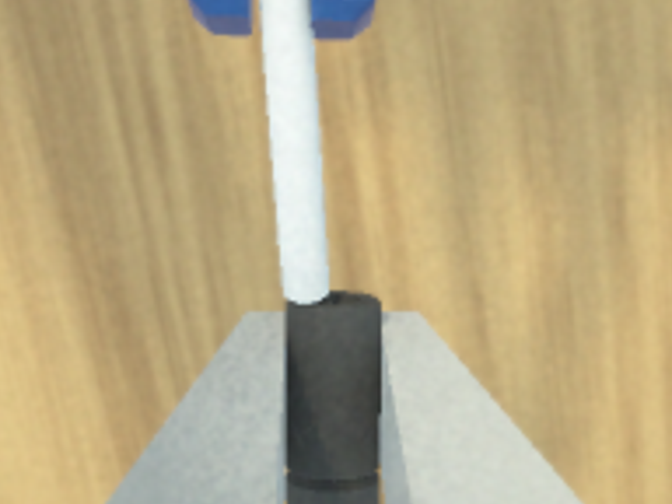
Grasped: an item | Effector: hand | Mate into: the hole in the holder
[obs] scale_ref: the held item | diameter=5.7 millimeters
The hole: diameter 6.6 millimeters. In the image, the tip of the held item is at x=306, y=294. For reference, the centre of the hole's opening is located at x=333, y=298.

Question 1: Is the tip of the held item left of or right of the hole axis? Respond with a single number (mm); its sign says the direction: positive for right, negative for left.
-3.3

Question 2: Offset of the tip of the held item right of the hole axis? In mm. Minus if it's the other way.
-3.3

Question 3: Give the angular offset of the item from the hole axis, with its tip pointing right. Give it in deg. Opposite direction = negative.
3

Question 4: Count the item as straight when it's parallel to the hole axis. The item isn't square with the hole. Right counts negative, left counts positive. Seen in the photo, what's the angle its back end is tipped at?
3°

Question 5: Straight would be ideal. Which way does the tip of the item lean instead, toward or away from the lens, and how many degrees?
Away from the lens, 19°

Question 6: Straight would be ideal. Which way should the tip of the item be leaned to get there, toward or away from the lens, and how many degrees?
Toward the lens, 19°

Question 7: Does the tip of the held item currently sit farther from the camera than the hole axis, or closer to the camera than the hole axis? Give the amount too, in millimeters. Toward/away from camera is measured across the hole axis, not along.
Unclear from this view: probably between 9.0 mm closer and 2.0 mm farther. I'd look again from closer, or from another side.

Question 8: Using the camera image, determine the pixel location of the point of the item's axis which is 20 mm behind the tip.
x=295, y=145

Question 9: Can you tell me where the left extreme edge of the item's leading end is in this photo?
x=288, y=295

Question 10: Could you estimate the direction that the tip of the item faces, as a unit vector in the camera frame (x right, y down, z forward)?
[0.06, 0.88, 0.47]

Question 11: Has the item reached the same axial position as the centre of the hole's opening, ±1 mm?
Yes

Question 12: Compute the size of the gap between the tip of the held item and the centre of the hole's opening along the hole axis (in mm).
0.9

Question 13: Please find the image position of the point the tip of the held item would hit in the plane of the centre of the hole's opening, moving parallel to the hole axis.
x=306, y=302

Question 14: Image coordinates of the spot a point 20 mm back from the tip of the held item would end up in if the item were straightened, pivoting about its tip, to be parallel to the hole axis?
x=306, y=132
